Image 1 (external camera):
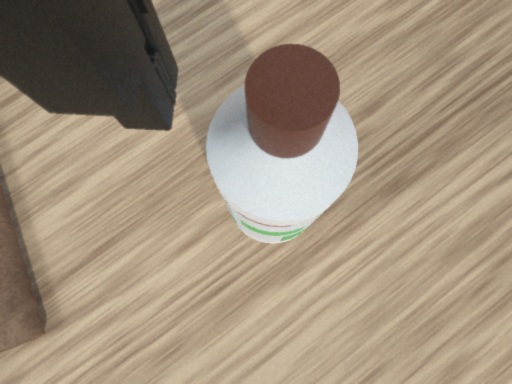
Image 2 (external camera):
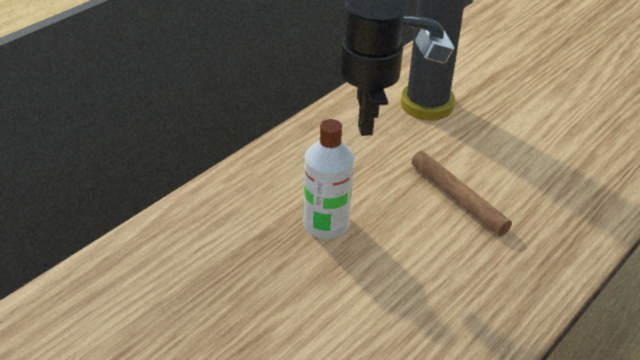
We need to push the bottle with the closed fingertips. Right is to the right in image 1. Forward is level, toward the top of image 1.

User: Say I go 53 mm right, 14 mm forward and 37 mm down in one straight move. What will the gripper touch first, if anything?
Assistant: The bottle
